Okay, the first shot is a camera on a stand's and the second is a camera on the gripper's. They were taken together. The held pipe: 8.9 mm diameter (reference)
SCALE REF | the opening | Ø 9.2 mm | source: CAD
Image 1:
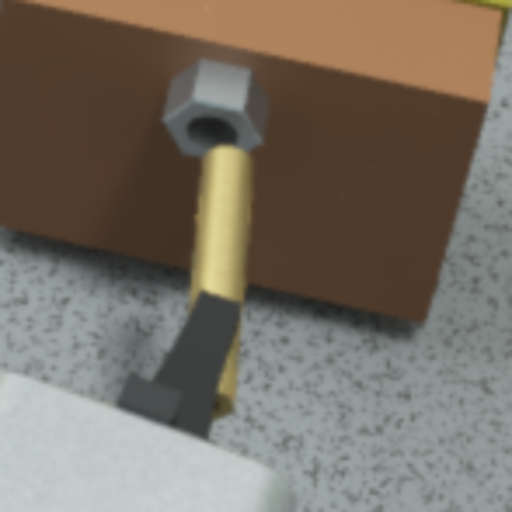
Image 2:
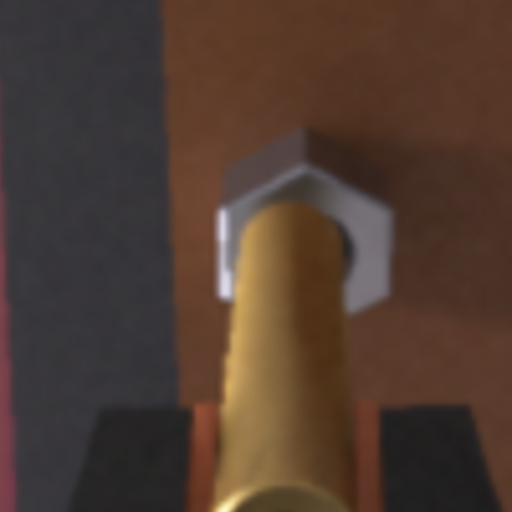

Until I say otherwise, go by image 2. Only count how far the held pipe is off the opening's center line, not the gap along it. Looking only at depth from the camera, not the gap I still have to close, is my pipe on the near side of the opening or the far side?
It's on the near side.
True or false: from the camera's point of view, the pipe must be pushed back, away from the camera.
True
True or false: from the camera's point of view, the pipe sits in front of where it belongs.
True
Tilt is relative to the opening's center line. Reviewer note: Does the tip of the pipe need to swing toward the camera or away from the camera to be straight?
The tip needs to swing 5° toward the camera.
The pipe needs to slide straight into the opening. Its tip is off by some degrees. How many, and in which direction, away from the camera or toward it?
5 degrees, away from the camera.
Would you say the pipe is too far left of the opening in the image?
Yes
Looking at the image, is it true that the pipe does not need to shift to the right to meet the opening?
No
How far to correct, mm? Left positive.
-1.2 mm
